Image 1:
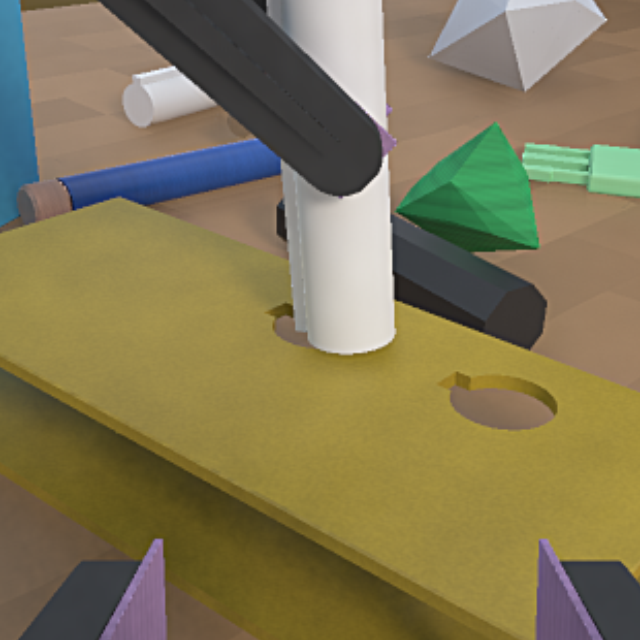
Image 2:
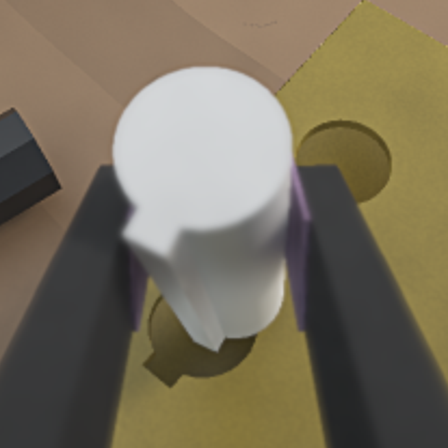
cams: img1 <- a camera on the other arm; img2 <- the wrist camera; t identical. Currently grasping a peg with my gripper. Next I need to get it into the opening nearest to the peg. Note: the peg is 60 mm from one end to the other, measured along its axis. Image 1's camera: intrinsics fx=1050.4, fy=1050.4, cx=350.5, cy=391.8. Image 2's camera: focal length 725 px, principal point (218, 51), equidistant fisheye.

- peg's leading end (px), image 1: (351, 334)
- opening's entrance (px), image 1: (320, 326)
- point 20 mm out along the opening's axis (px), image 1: (324, 225)
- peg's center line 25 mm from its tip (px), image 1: (343, 201)
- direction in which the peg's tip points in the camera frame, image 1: [0.06, 0.88, 0.47]
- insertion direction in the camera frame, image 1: [-0.04, 0.86, 0.50]
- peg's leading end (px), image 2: (234, 291)
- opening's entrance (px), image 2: (202, 325)
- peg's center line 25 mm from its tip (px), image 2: (225, 251)
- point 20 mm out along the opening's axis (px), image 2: (195, 287)
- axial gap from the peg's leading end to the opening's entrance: 1.2 mm
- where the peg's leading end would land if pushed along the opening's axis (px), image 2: (235, 293)
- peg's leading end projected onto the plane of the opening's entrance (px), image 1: (351, 340)
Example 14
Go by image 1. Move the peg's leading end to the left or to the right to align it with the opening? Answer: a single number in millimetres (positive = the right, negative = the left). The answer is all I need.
-5.7
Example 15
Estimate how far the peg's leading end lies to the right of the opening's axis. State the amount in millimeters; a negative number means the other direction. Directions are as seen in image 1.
5.7
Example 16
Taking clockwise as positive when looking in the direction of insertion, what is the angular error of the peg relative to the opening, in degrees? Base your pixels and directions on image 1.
-12°
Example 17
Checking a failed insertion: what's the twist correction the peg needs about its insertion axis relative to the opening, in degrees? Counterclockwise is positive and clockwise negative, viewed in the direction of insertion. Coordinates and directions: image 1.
-12°
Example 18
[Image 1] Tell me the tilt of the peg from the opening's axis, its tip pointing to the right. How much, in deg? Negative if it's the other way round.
6
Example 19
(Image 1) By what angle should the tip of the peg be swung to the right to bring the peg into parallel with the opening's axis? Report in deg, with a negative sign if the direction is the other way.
-6
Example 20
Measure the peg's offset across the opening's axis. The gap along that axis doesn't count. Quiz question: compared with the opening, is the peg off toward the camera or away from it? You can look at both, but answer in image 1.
Toward it
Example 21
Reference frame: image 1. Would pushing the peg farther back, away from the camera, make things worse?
No
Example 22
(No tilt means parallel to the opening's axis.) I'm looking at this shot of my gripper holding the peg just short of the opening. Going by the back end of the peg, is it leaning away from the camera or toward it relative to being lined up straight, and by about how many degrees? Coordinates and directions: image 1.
Away from the camera, 2°
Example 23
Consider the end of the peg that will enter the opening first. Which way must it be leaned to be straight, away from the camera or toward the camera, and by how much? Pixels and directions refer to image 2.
Toward the camera, 5°
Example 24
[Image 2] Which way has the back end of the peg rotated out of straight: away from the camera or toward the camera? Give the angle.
Toward the camera, 5°
